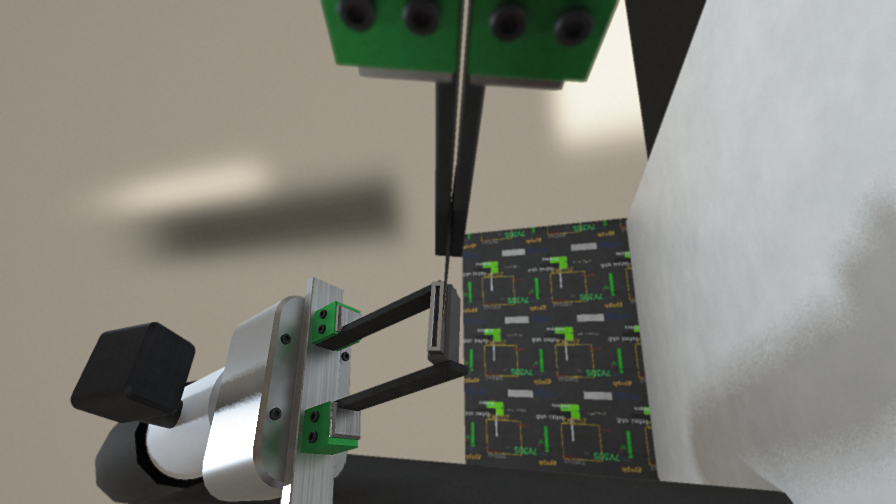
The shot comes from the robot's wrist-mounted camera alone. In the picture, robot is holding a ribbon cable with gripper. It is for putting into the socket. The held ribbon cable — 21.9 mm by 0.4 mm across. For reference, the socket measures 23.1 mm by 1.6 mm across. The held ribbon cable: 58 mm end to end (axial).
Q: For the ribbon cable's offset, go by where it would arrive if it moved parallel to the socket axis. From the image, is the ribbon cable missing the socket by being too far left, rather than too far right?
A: No

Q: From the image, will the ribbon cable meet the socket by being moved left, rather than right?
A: Yes

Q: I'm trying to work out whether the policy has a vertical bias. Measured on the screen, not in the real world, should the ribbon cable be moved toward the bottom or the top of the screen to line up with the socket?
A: Bottom

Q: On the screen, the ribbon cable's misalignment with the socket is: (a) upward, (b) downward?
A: (a) upward

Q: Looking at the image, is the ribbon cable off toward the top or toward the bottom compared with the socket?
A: It's off toward the top of the image.

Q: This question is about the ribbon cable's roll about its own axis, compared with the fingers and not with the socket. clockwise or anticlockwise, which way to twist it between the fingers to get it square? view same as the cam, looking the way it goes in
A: anticlockwise

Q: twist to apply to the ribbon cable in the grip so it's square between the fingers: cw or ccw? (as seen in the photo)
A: ccw

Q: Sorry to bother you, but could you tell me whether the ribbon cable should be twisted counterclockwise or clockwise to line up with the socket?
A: Counterclockwise

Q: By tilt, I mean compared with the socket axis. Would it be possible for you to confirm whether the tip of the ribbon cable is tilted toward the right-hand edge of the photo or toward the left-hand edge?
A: It is tilted toward the left-hand edge.

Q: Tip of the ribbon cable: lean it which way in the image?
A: Right
